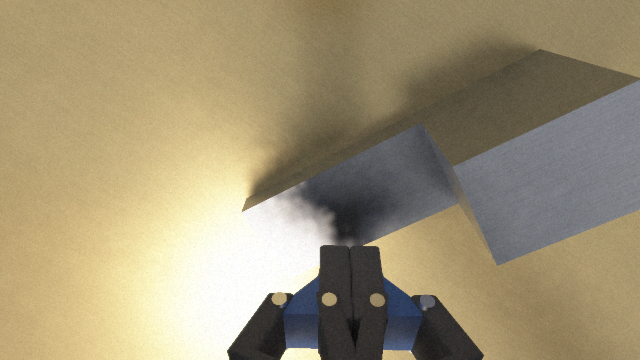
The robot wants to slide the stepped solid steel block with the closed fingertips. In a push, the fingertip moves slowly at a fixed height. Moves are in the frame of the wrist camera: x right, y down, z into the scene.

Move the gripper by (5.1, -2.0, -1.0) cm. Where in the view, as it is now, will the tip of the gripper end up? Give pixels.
(498, 215)

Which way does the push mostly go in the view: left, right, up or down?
right

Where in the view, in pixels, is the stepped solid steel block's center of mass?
(465, 165)

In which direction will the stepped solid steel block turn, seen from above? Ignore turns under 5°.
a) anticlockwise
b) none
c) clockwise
a
